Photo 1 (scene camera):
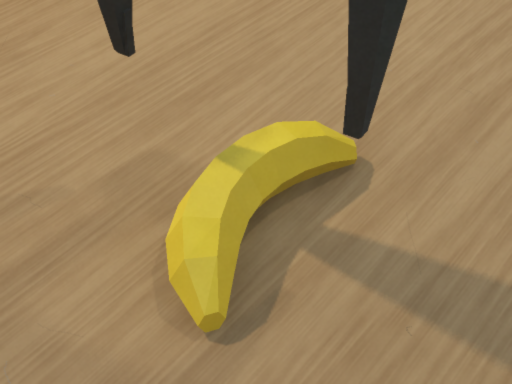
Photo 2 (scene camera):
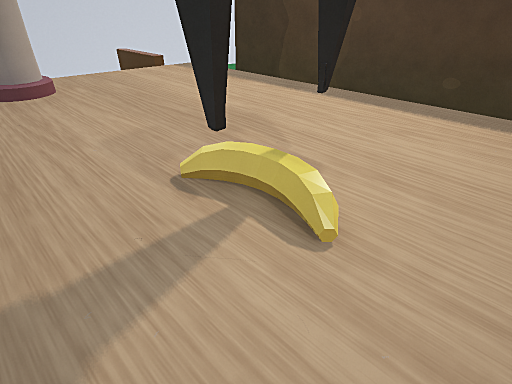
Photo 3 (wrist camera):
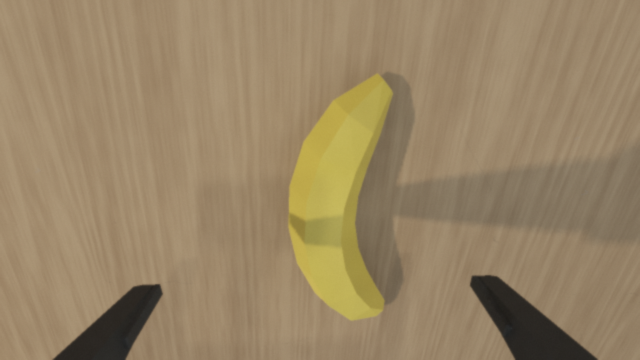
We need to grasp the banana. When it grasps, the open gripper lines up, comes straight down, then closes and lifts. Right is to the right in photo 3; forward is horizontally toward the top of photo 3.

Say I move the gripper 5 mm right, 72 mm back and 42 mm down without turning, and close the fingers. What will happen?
The fingers miss it, and close on air.

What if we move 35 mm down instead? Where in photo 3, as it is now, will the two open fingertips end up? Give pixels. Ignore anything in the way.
(197, 230) and (433, 224)
